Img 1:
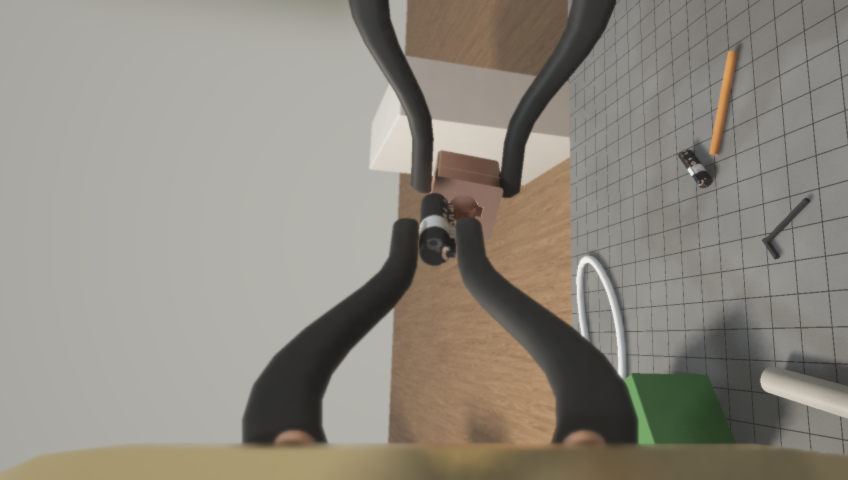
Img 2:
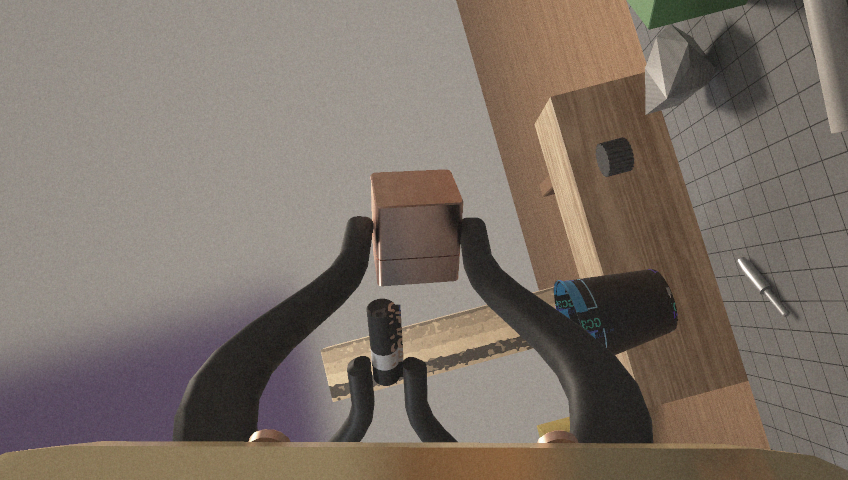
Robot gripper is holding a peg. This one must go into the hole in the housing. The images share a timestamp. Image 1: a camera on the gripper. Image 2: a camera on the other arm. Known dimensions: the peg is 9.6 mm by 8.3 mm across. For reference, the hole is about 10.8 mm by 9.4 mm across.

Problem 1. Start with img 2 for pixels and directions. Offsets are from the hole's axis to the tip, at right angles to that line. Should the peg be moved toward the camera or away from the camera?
away from the camera

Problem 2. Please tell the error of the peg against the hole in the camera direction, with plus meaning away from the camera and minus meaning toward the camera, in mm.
-6 mm

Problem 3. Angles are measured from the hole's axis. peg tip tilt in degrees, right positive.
-3

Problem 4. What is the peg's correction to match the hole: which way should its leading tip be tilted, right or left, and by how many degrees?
Right, 3 degrees

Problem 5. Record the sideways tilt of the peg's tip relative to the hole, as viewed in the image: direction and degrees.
Left, 3°

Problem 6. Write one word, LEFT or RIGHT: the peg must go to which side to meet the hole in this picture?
RIGHT

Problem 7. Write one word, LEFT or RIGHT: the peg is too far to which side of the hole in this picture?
LEFT

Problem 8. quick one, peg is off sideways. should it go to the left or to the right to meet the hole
to the right
